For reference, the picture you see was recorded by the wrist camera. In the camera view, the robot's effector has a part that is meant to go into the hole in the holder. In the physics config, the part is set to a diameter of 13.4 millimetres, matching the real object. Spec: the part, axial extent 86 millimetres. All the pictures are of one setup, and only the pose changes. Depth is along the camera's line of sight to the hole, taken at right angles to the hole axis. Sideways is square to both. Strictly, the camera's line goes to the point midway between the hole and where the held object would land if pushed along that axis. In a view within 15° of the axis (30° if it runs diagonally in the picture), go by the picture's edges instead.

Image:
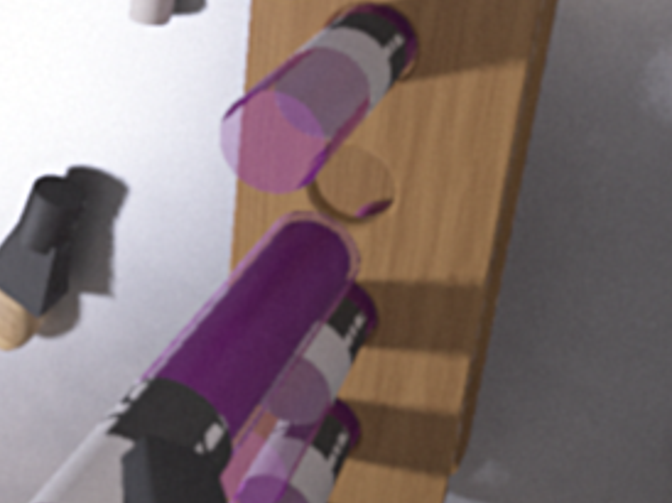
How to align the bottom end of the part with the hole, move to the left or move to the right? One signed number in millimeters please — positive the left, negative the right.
+2.4
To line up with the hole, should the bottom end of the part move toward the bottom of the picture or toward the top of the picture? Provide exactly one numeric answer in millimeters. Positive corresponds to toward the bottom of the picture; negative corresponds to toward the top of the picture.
+2.4
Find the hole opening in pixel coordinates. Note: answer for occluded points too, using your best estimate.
(350, 187)
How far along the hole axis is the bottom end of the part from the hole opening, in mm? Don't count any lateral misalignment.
28.9 mm

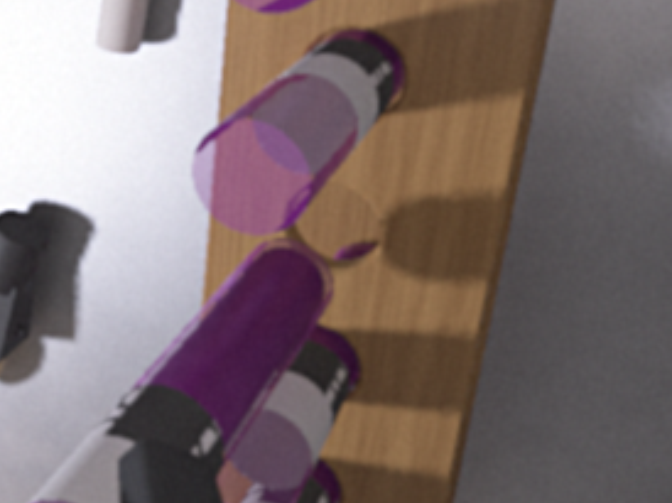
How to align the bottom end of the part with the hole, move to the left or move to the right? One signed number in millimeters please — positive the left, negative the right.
-2.5
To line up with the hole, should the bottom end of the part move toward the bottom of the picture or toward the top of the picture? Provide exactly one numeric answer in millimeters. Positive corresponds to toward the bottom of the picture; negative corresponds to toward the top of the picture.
-3.5
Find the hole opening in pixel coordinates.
(332, 228)
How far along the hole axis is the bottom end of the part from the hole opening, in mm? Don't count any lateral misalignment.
12.9 mm

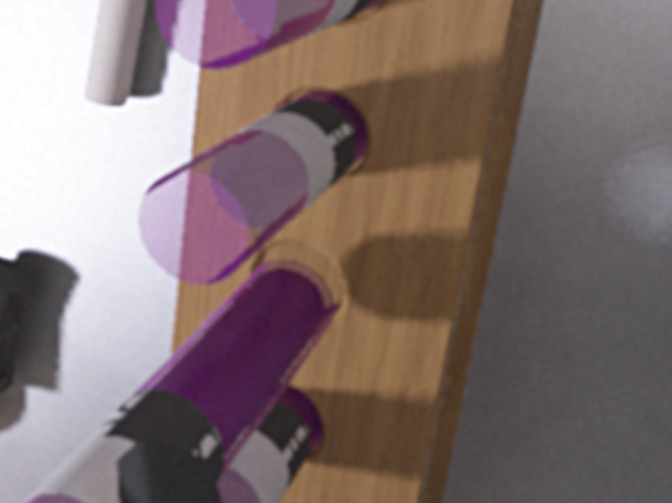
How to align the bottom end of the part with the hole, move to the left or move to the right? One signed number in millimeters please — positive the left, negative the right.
+1.9
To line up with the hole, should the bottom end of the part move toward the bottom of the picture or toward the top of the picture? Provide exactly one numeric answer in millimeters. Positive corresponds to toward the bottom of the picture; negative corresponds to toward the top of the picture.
+1.7
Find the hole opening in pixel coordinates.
(297, 286)
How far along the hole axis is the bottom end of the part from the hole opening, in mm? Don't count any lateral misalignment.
8.8 mm

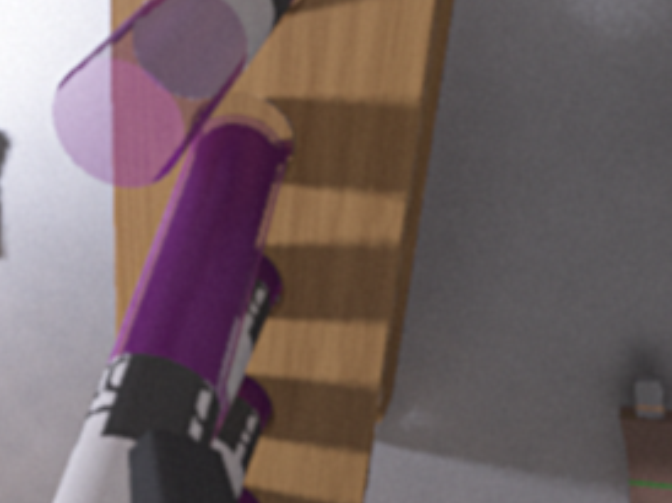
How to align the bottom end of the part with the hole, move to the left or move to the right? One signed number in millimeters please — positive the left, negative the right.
+0.3
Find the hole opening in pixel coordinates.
(241, 141)
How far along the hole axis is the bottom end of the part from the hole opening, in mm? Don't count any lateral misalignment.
1.6 mm

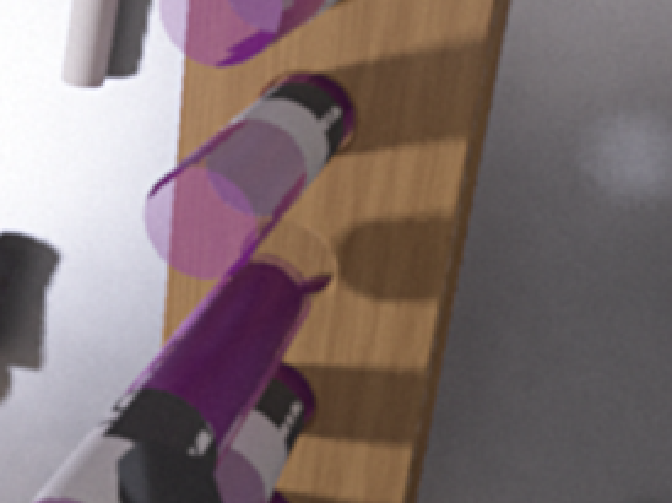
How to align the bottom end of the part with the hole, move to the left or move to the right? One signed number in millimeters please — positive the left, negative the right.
0.0
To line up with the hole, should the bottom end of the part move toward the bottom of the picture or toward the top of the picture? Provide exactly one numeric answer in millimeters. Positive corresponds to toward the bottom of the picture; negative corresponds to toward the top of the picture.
0.0
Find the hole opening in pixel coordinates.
(287, 265)
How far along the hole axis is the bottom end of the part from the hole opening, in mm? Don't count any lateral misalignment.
10.7 mm

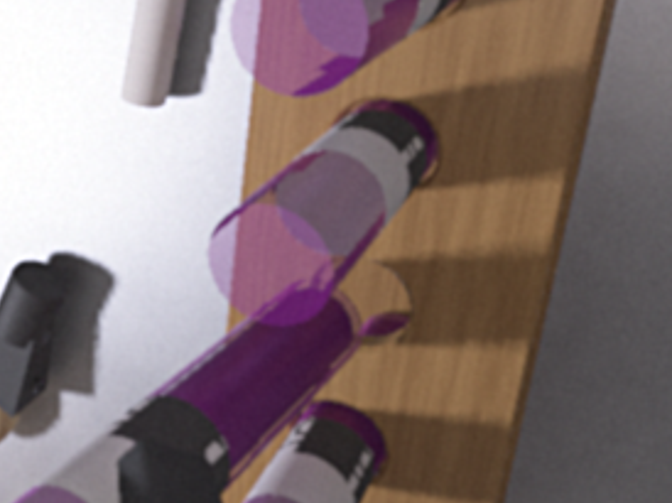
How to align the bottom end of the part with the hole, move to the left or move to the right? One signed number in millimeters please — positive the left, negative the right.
-4.0
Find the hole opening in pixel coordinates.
(359, 304)
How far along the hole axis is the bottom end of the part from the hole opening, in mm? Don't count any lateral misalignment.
6.4 mm

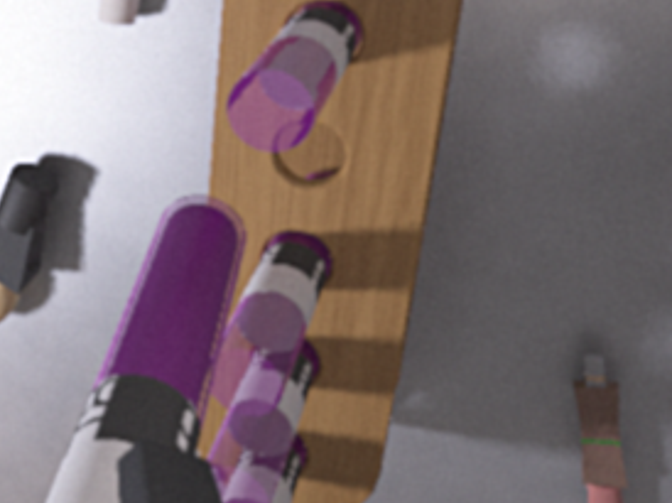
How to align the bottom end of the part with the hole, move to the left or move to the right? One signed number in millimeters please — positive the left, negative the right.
-9.0
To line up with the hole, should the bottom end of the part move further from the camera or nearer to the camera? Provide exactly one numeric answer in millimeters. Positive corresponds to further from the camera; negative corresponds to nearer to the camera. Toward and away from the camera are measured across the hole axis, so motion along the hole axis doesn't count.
+4.9
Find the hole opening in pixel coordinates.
(309, 154)
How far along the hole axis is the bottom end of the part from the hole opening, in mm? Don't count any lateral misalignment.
57.4 mm

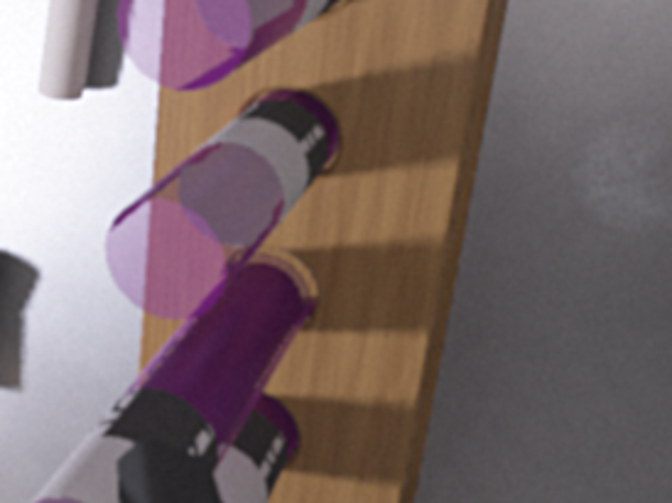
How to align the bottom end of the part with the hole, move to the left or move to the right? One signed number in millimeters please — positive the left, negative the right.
-0.1
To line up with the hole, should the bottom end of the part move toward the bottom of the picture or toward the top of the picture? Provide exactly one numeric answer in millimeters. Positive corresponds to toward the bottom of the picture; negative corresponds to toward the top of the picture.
0.0
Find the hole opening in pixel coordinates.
(268, 292)
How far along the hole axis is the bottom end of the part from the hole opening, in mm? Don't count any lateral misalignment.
0.2 mm
